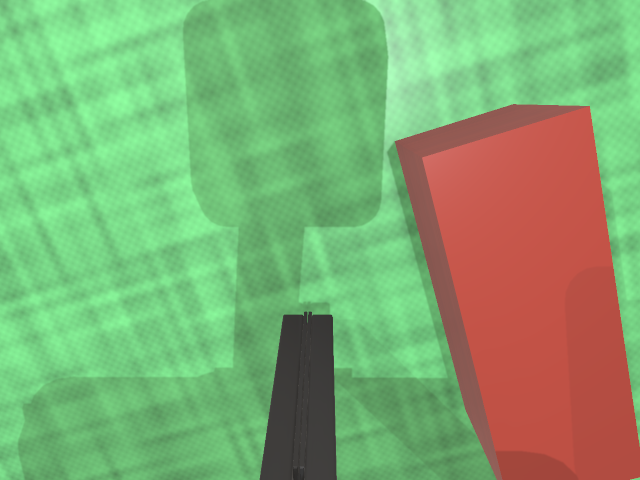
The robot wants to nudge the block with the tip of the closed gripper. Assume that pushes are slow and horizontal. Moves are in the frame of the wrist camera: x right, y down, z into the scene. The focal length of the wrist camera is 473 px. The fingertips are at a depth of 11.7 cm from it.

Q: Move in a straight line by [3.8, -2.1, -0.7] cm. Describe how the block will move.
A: It slides, and turns clockwise by about 20° (seen from above).

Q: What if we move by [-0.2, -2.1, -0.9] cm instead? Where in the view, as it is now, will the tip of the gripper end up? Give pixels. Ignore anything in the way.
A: [298, 247]
